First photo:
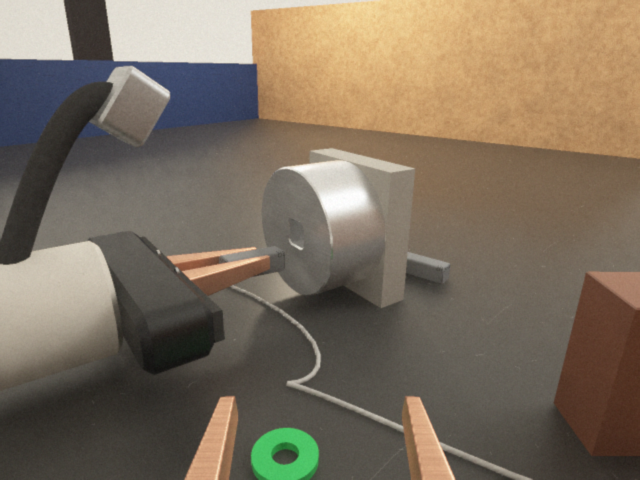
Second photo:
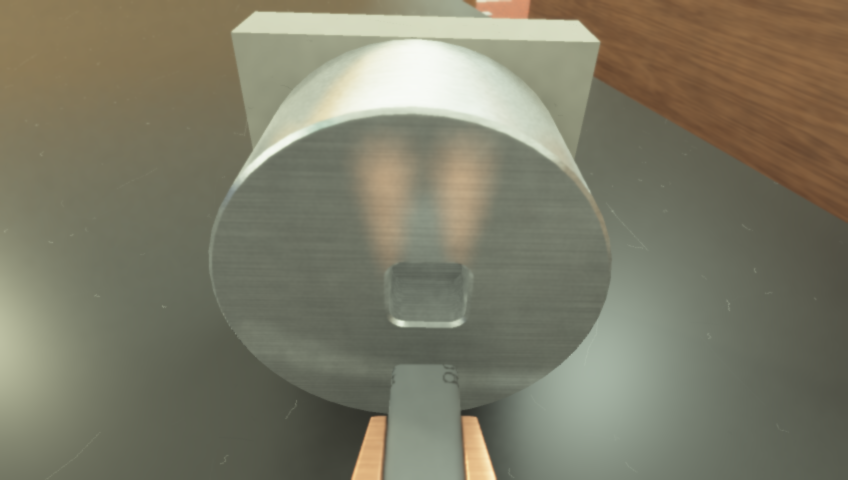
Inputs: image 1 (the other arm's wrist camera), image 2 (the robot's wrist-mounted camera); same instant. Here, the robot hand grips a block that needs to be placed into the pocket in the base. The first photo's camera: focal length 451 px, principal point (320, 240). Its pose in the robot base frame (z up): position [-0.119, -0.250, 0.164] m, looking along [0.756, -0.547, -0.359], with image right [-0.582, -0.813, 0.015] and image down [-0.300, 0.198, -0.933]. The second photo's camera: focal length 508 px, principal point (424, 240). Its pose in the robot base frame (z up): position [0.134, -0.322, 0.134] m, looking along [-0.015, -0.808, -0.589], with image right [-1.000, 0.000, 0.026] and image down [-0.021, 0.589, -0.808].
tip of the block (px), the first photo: (280, 258)
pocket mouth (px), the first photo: (295, 233)
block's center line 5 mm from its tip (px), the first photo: (273, 259)
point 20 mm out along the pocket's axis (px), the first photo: (270, 239)
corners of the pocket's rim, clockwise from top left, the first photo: (288, 217), (303, 224), (303, 250), (288, 241)
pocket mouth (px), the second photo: (428, 296)
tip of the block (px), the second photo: (425, 384)
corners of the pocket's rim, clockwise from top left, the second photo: (387, 264), (471, 266), (464, 325), (388, 323)
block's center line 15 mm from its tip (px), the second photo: (424, 441)
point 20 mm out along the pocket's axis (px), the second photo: (428, 363)
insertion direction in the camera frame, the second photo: [0.00, -0.59, 0.81]
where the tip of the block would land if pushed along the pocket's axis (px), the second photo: (425, 342)
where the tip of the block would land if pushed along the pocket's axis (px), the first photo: (295, 254)
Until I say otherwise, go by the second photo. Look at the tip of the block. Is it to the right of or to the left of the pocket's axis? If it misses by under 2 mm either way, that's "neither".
neither
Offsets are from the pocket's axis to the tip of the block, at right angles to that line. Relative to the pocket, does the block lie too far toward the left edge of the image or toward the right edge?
It lies too far toward the left edge.
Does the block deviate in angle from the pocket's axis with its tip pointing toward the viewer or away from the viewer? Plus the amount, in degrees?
3.4 degrees away
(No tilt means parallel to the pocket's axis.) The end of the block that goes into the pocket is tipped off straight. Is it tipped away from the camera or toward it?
away
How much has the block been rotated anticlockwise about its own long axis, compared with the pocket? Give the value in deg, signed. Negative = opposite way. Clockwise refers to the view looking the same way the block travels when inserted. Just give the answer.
1.5
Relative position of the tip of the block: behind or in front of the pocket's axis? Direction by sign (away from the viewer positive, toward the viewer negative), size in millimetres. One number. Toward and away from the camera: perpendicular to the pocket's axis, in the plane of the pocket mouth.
15.8
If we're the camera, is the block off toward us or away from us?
away from us
